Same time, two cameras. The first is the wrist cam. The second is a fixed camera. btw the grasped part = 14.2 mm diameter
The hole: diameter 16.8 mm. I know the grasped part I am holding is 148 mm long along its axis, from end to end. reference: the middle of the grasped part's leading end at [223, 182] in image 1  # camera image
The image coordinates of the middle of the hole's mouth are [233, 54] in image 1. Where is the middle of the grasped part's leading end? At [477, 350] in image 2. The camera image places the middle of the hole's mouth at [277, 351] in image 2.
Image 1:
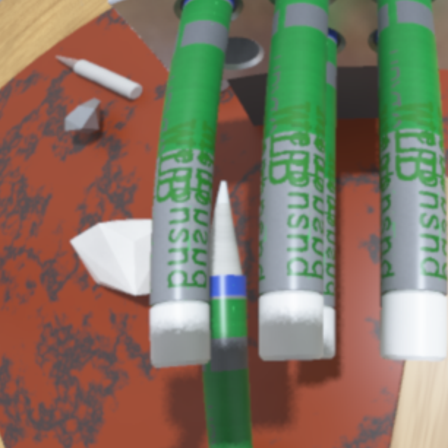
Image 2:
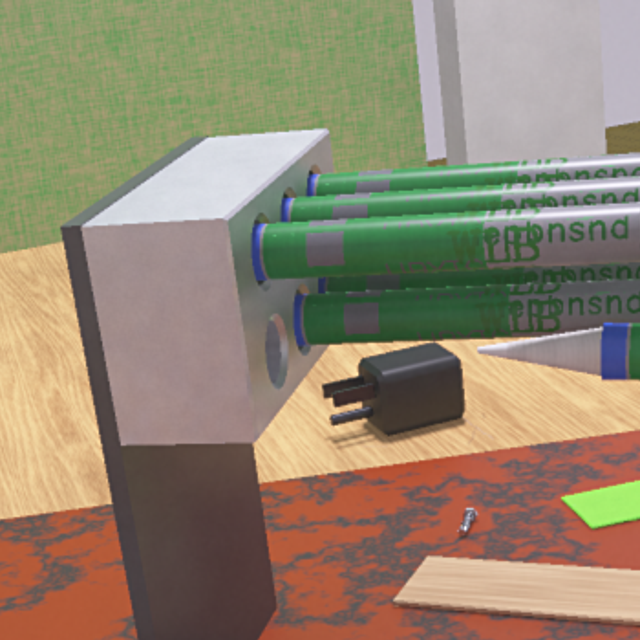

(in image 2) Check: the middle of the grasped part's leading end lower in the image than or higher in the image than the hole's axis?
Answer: lower
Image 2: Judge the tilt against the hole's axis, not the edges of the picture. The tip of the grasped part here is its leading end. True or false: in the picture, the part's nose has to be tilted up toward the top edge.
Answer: False
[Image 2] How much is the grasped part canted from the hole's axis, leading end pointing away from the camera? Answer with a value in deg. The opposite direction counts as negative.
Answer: -1
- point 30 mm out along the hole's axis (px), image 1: [226, 119]
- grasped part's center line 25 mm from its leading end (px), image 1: [222, 257]
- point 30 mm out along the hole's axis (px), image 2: [387, 347]
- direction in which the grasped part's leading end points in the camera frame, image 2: [-0.96, -0.04, 0.27]
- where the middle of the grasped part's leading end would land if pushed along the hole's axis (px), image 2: [278, 357]
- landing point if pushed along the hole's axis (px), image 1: [235, 56]
